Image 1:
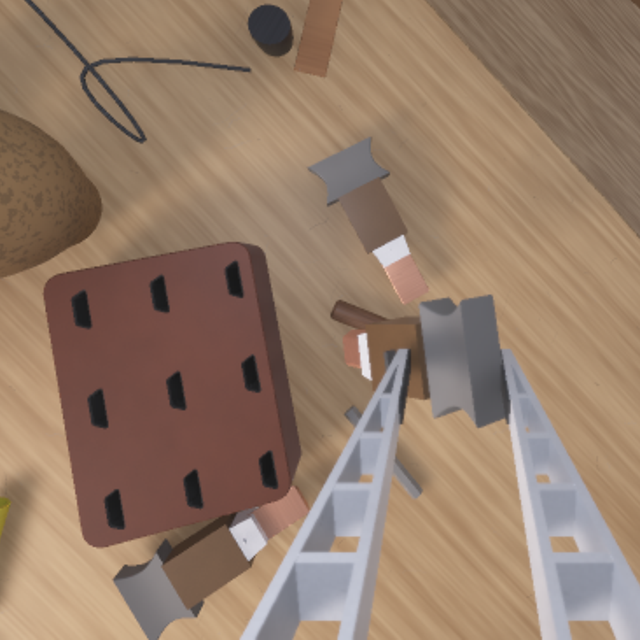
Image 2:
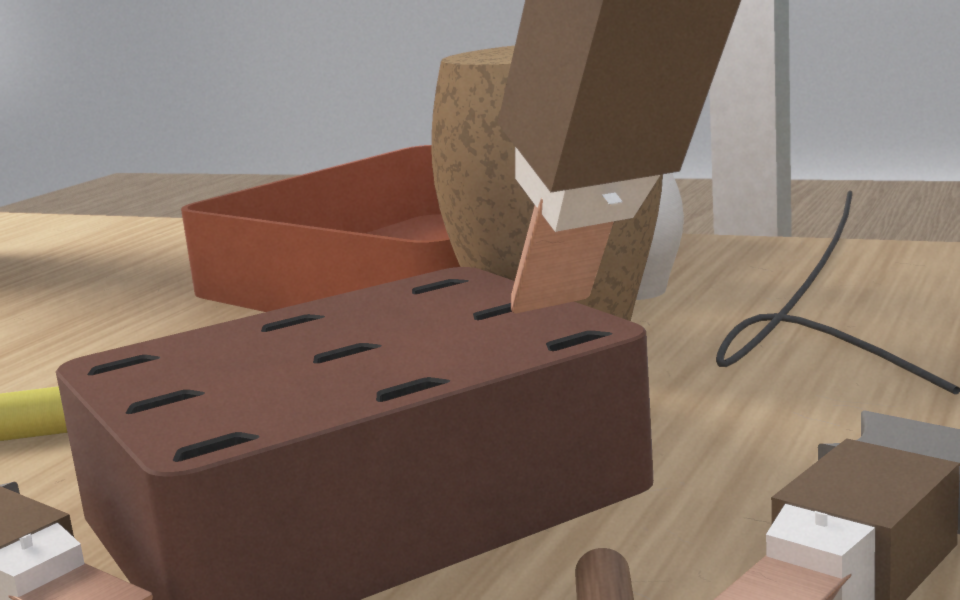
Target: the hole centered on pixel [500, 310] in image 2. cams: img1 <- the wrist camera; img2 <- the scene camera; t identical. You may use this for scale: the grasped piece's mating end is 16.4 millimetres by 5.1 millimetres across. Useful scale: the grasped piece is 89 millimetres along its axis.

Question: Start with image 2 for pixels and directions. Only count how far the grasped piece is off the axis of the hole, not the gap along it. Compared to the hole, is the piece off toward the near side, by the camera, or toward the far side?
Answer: Toward the near side, 90.6 mm.
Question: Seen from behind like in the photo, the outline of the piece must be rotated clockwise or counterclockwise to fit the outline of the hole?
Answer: counterclockwise
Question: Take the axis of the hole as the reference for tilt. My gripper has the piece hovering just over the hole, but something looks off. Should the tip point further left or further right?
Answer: Further right.
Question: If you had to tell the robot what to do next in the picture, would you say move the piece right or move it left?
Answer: I'd say move it left.
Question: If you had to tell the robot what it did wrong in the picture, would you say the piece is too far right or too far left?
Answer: I'd say it's too far right.
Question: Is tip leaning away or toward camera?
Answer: away
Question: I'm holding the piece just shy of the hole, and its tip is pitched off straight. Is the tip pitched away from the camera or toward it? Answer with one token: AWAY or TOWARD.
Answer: AWAY
